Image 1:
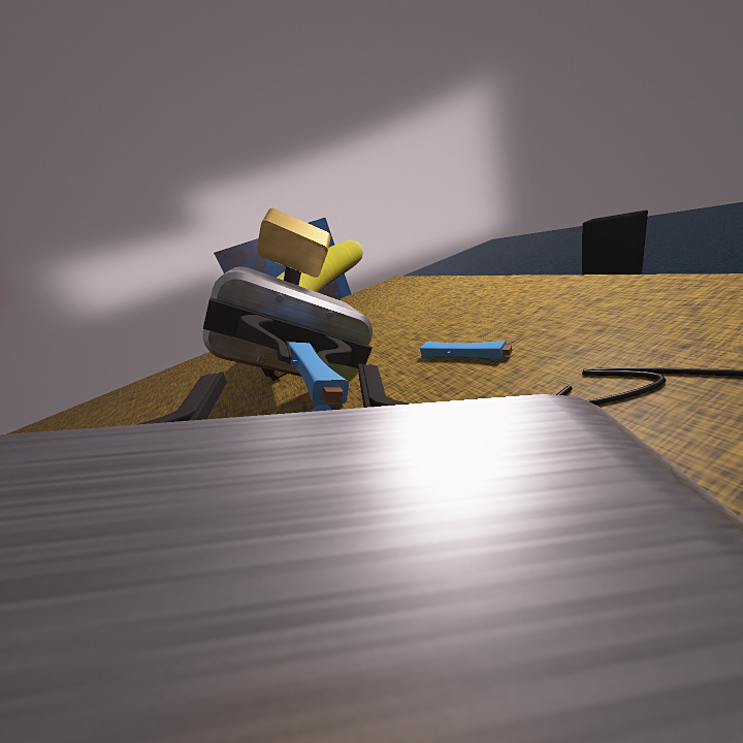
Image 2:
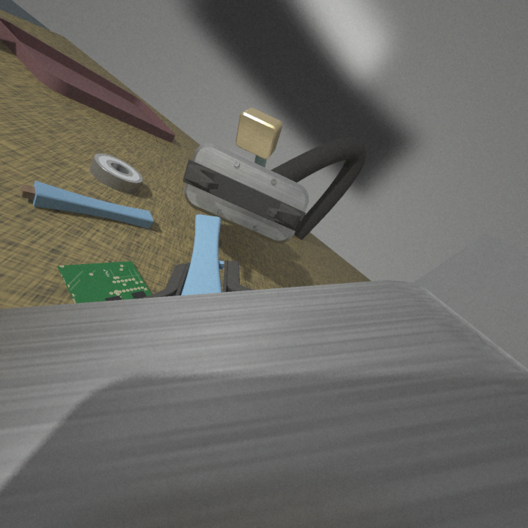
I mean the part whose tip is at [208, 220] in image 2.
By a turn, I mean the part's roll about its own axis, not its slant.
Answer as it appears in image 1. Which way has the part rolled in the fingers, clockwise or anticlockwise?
Anticlockwise
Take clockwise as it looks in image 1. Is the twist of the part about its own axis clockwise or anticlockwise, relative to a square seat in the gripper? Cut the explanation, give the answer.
Anticlockwise
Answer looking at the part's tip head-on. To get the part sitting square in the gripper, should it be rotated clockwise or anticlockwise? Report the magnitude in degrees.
Clockwise, 12 deg
